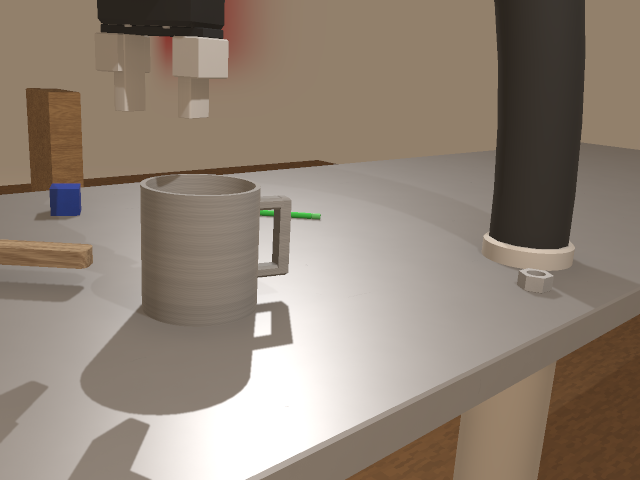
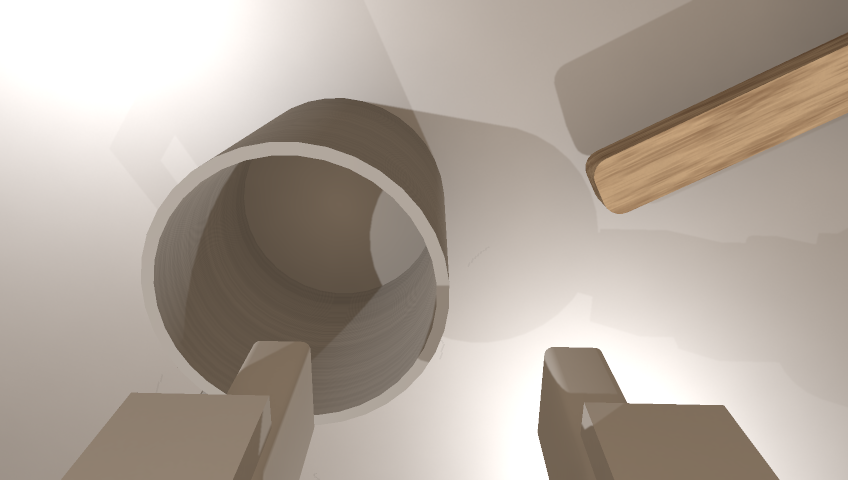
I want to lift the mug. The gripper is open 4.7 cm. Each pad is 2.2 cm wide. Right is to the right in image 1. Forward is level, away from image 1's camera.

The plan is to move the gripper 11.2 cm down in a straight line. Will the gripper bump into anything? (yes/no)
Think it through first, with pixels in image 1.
Path of the gripper's tip: (161, 113) to (161, 261)
Height above the table: 13.9 cm to 2.7 cm
After 10.2 cm, the body of the gripper hits the mug at (146, 179).
Answer: yes
